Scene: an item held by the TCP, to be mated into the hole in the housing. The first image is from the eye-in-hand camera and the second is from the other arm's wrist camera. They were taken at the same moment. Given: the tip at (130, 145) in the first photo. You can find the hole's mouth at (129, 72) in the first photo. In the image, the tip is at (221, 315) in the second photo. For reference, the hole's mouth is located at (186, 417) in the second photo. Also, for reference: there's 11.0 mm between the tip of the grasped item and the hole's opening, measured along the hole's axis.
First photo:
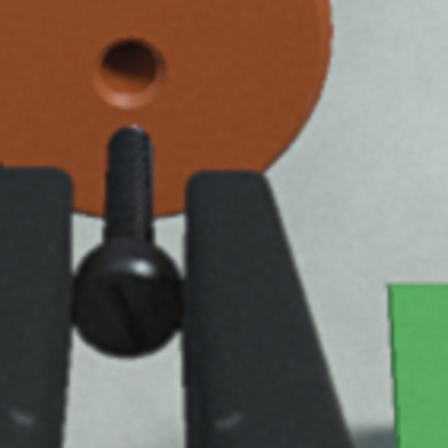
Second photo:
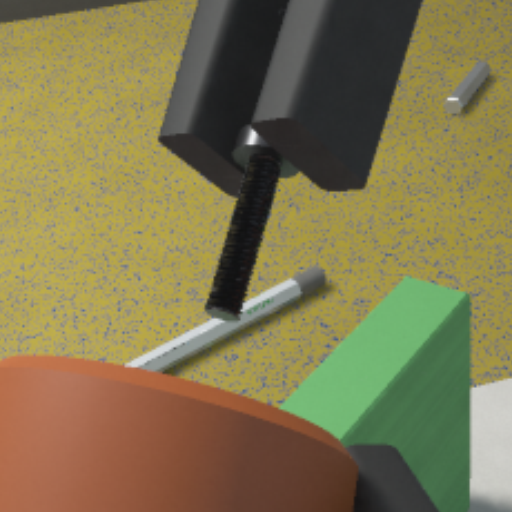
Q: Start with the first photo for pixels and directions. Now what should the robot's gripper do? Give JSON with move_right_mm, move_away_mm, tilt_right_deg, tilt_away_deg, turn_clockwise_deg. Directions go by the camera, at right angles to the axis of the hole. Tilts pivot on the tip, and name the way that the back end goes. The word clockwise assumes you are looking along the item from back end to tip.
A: {"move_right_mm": 0.8, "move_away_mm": -1.1, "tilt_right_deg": 5, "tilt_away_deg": 0, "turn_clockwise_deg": 0}
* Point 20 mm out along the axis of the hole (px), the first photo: (146, 192)
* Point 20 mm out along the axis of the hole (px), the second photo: (227, 232)
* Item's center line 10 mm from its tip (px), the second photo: (246, 228)
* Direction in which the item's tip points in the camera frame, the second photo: [-0.30, 0.90, -0.32]
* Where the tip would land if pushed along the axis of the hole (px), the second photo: (199, 421)
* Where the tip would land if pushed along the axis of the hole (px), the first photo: (122, 84)
